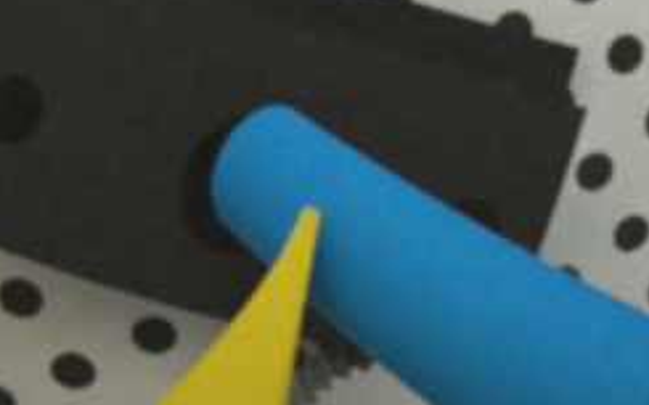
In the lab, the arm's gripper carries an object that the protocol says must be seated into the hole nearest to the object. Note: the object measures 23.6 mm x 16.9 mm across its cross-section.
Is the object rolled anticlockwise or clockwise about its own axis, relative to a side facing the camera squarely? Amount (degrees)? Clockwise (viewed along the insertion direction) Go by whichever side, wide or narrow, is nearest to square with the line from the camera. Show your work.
Across its tip, its midline runs from (239, 229) to (284, 107)
Square to the camera, that would run from (215, 219) to (307, 118)
So it's rolled about 25° anticlockwise
Answer: 25° anticlockwise
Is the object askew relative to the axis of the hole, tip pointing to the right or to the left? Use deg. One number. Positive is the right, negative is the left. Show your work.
Tip at (261, 169)
50 mm back along its center line: (446, 308)
If it were straight, that would be at (315, 280)
The difference has a component of 111.0 px to the right
At about 8.39 px/mm, that's 111.0 / 8.39 = 13.2 mm
Its back end leans asin(13.2 / 50) = 15° that way, so its tip points to the left
Answer: -15
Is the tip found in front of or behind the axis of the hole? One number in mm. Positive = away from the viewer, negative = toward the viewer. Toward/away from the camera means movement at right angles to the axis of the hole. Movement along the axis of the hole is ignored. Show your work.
Tip at (261, 169), hole at (243, 191)
Gap along the axis ≈ 9.1 mm
Pushed straight in, it lands at (255, 155)
Its miss has a component of 29.5 px toward the viewer
Scale that way ≈ 5.35 px/mm
Offset = 29.5 / 5.35 = 5.5 mm
Answer: -5.5
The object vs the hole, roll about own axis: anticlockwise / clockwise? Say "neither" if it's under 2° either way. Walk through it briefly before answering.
Across its tip, its midline runs from (239, 229) to (284, 107)
Matched to the hole, that would run from (239, 229) to (284, 107)
So it's rolled about 0°
Answer: neither
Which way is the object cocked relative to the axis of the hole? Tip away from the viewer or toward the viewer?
Toward
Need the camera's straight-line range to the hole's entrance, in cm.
17.4 cm
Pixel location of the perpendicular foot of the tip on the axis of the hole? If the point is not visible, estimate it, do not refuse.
(249, 206)
